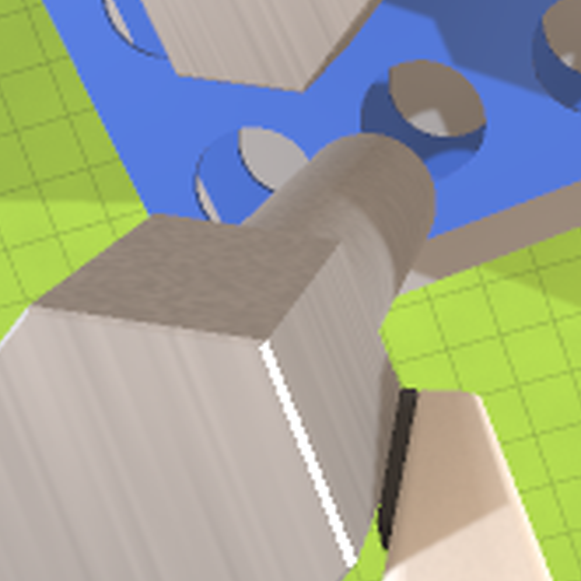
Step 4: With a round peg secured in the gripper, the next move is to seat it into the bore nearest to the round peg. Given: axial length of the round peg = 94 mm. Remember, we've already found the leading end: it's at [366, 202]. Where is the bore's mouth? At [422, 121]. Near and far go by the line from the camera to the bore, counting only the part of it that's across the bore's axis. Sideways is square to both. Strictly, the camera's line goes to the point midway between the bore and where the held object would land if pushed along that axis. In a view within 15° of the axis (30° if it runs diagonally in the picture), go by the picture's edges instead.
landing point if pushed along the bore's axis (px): [416, 120]
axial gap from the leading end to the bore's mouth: 41.0 mm
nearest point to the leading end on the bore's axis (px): [374, 203]
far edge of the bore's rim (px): [392, 172]
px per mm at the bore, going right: 4.7
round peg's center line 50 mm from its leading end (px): [275, 321]
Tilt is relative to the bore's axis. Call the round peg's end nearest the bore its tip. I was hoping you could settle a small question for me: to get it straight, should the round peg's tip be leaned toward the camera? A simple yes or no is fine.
Yes
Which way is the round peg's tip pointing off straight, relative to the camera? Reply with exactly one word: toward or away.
away
